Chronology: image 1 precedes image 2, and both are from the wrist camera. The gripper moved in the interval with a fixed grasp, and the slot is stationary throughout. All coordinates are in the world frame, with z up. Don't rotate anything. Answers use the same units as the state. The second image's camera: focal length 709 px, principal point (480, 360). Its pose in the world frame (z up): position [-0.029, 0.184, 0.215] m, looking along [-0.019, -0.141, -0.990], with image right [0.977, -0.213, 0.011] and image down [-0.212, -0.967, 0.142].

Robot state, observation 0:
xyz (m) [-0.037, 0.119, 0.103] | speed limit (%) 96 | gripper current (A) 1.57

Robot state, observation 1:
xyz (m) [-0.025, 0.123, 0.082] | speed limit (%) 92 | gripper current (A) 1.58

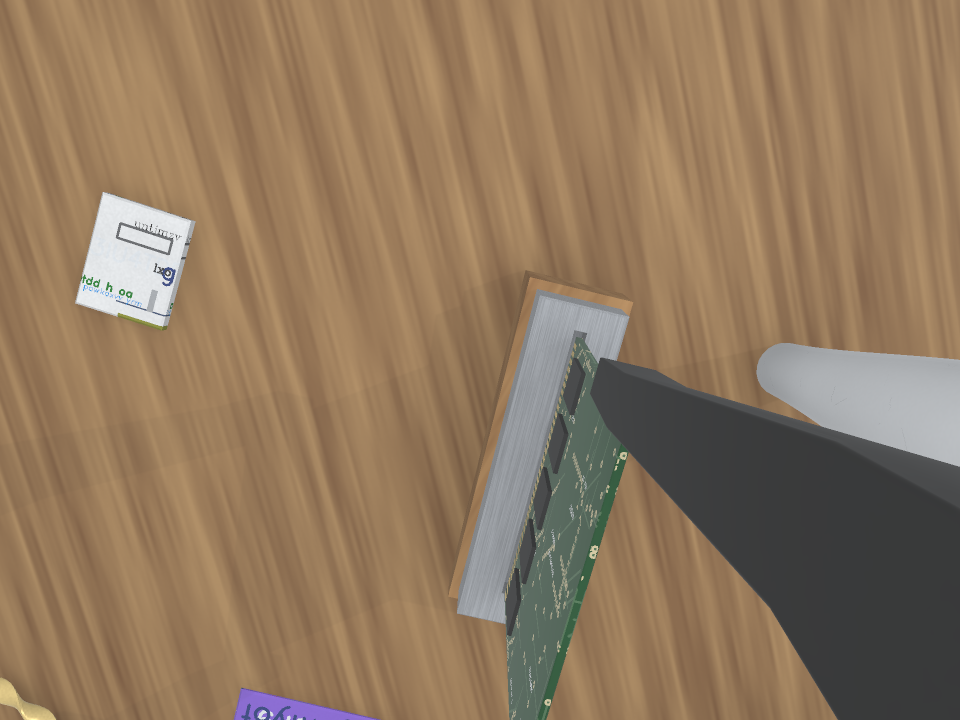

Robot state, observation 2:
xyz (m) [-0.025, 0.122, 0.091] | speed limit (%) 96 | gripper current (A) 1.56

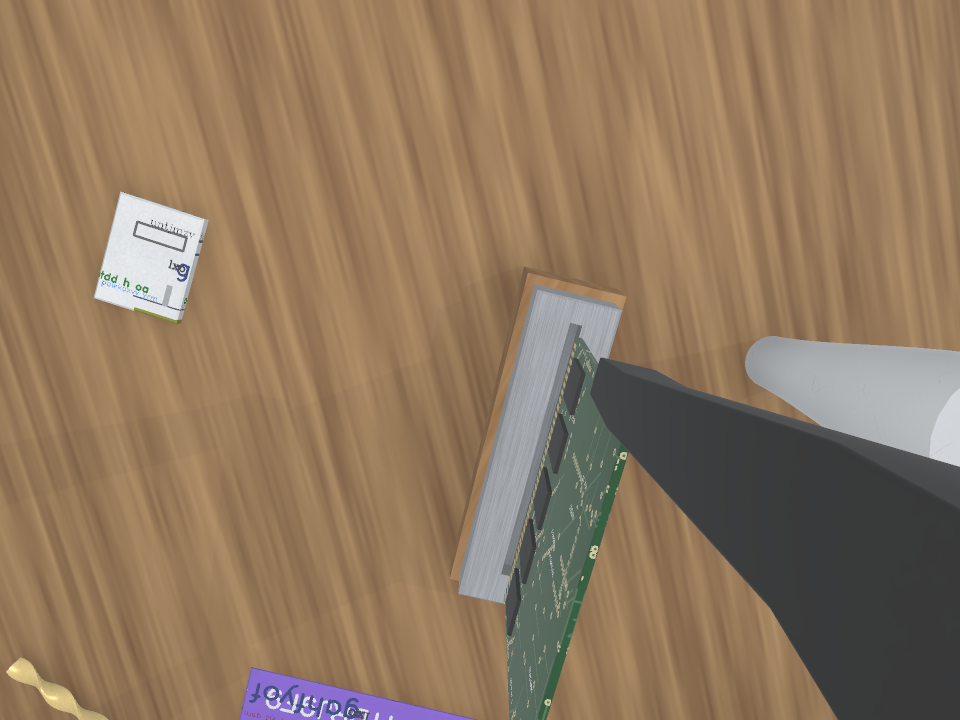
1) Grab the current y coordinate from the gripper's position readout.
0.122 m
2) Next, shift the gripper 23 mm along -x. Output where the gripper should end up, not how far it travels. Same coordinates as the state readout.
[-0.048, 0.122, 0.091]
